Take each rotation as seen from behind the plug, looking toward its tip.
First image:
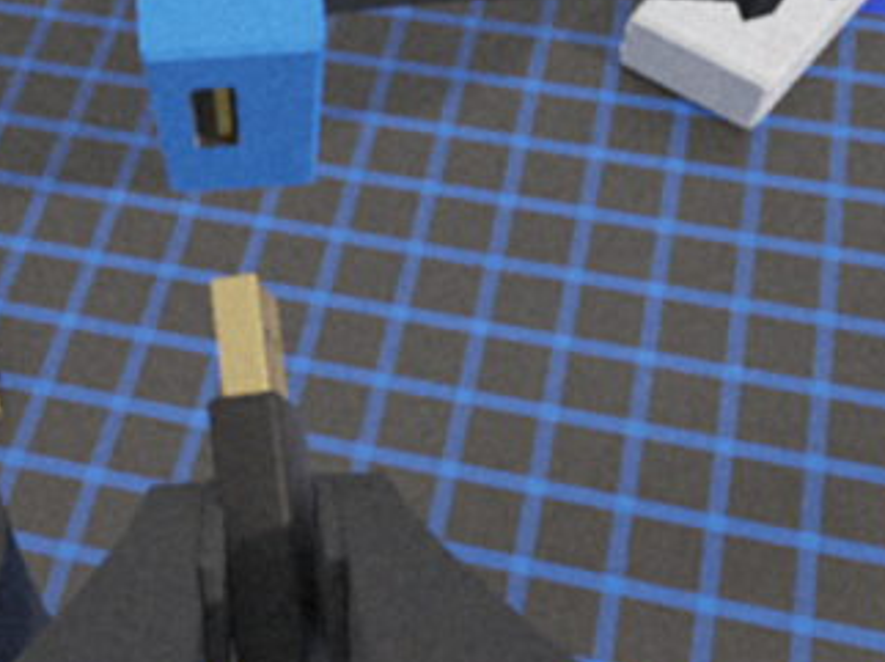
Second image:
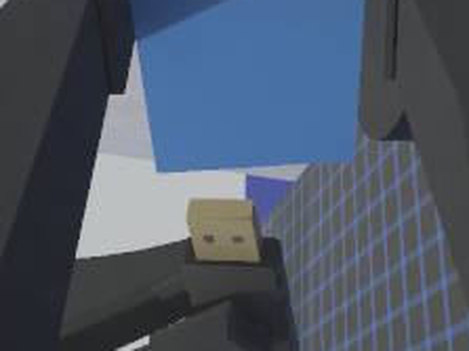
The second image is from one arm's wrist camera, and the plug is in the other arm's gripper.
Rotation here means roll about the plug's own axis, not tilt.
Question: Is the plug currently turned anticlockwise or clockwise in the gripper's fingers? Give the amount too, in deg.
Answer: anticlockwise, 10°
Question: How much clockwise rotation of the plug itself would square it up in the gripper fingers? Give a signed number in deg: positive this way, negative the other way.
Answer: 10
